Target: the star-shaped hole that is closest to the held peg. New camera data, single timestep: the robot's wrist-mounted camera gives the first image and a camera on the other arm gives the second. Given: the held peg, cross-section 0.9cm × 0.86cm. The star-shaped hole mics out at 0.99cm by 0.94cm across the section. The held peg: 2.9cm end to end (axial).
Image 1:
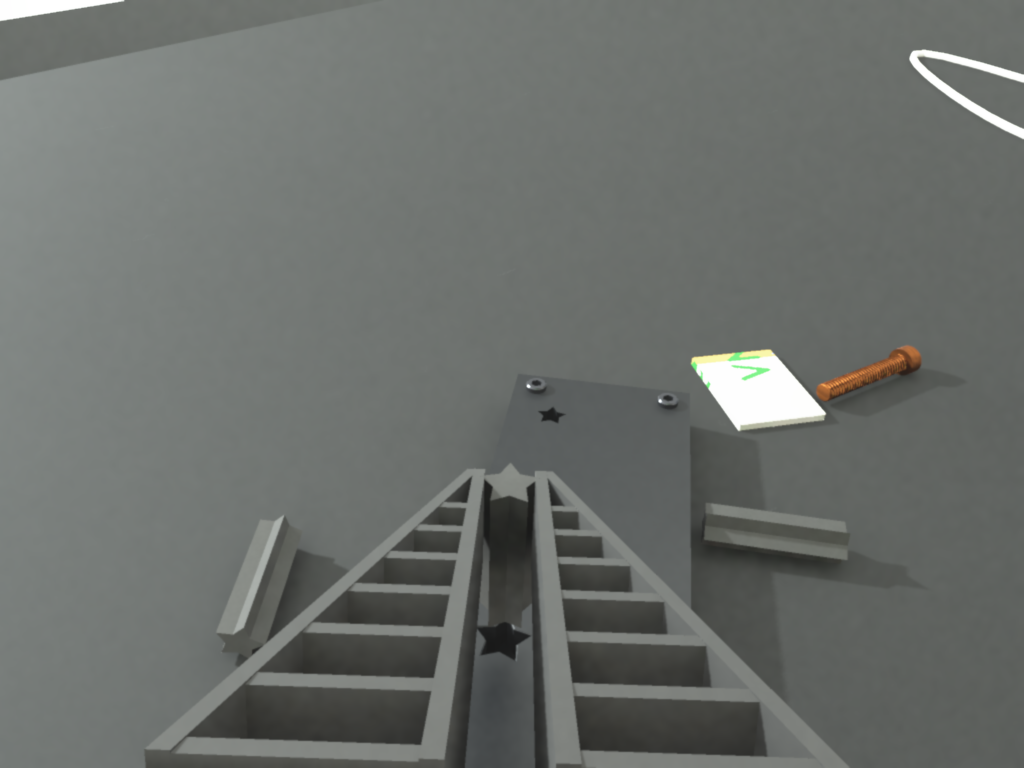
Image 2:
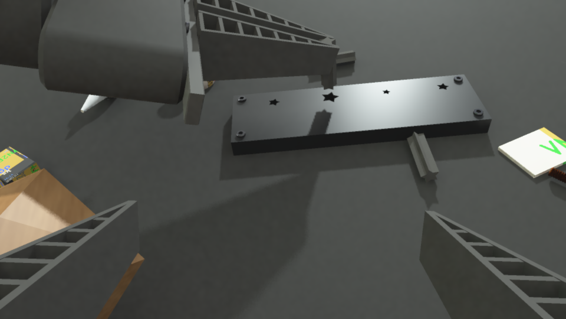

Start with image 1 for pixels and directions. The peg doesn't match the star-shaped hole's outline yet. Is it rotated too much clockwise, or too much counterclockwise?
It's rotated too much counterclockwise.
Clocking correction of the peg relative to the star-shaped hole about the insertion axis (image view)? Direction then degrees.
CW 8 deg
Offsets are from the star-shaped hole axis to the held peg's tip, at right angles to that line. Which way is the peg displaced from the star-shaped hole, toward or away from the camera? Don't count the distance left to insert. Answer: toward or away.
toward
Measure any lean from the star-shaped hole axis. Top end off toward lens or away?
toward
